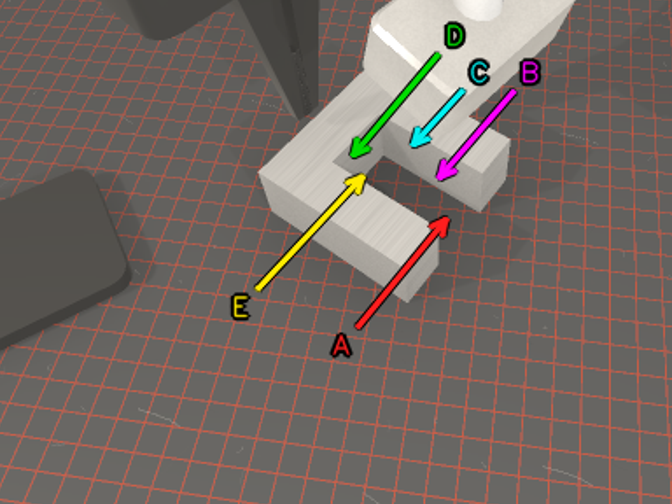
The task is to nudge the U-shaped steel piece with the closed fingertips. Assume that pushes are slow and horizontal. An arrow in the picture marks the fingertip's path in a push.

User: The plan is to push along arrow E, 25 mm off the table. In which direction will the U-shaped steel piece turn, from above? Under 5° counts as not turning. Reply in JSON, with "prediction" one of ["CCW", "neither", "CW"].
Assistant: {"prediction": "neither"}
